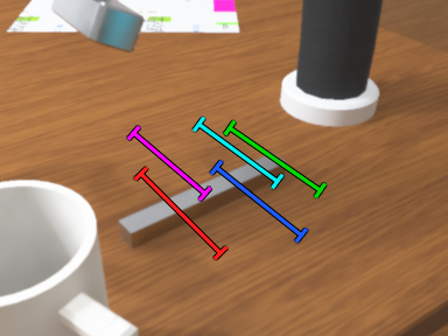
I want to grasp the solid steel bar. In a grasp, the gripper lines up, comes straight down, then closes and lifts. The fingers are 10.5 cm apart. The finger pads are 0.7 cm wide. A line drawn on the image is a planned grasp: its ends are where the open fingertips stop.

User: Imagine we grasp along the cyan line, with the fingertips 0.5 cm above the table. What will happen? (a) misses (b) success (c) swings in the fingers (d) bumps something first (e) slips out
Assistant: c
